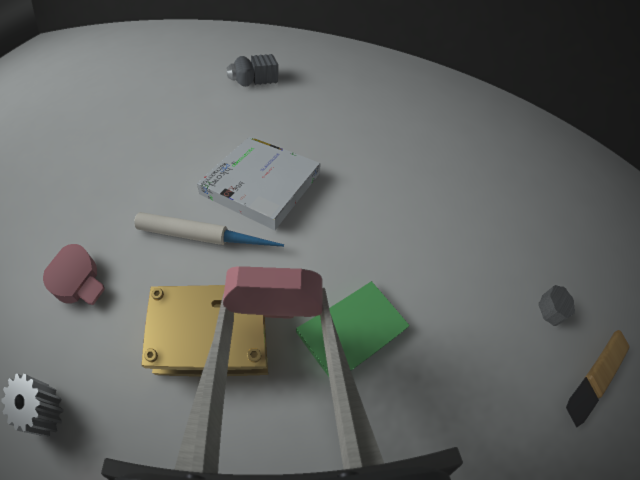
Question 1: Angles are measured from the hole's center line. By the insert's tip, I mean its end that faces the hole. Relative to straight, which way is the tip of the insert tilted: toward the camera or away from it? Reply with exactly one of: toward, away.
away
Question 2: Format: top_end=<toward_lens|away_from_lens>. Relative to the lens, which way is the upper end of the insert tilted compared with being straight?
top_end=toward_lens
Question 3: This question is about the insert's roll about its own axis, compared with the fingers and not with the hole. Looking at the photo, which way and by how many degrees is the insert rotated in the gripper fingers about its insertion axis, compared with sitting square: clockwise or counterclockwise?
clockwise, 5°
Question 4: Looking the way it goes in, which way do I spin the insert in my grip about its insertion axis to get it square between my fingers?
Counterclockwise
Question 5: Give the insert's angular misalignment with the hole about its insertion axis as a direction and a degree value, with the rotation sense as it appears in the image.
clockwise 7 deg
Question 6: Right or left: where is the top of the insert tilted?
left
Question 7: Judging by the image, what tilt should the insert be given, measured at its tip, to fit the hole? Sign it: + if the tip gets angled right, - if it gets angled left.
-5°
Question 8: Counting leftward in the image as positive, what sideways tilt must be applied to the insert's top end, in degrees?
-5°
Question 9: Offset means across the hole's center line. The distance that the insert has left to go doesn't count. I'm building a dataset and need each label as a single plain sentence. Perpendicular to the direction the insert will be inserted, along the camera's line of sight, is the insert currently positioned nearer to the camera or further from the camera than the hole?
It is positioned nearer to the camera.
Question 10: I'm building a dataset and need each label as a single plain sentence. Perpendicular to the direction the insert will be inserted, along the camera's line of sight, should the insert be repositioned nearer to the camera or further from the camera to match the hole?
It should be repositioned further from the camera.
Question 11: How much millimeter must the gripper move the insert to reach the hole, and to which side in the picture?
25 mm to the left
